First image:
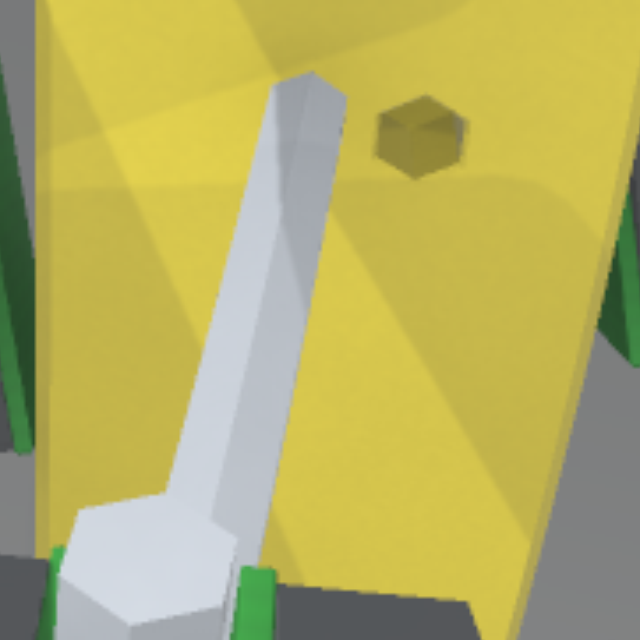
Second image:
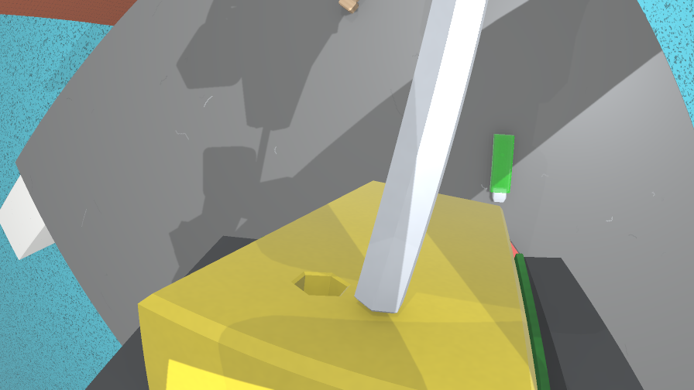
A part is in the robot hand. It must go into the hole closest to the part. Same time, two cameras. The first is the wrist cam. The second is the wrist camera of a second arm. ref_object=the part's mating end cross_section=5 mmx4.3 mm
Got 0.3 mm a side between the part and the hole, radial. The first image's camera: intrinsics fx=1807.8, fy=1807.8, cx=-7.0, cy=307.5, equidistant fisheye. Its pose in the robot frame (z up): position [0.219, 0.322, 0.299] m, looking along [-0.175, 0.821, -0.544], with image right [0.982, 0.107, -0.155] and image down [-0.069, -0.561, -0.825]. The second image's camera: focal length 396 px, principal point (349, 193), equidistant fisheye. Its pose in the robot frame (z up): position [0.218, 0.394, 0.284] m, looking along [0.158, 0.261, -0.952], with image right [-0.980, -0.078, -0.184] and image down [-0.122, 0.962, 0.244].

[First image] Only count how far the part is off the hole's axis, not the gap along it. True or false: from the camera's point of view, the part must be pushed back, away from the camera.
True
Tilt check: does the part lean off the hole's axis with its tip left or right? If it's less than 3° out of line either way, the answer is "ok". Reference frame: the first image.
right
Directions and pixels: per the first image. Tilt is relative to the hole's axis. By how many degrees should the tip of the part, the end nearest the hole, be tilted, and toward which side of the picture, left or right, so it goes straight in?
6° to the left
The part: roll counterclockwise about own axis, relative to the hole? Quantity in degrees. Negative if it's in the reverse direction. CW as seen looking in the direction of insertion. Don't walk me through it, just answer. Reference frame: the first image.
-2
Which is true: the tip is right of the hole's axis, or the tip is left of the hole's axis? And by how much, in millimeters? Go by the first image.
left, 6.4 mm
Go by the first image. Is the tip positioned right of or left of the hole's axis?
left
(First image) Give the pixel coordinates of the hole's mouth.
(420, 141)
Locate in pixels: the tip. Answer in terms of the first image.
(308, 106)
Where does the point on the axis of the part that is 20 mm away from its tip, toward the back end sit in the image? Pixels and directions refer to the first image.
(261, 317)
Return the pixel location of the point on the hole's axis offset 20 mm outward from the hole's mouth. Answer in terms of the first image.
(438, 357)
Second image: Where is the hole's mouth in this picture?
(321, 283)
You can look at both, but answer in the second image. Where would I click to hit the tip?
(378, 301)
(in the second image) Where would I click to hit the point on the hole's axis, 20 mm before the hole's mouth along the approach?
(346, 91)
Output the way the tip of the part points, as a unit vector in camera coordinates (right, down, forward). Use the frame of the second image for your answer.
[-0.24, 0.94, 0.24]
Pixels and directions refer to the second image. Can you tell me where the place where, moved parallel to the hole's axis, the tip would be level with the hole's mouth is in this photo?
(376, 309)
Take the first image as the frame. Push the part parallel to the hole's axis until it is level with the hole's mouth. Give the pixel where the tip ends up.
(308, 99)
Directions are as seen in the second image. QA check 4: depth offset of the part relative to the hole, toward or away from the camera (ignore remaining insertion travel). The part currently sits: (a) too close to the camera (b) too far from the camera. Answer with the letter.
a
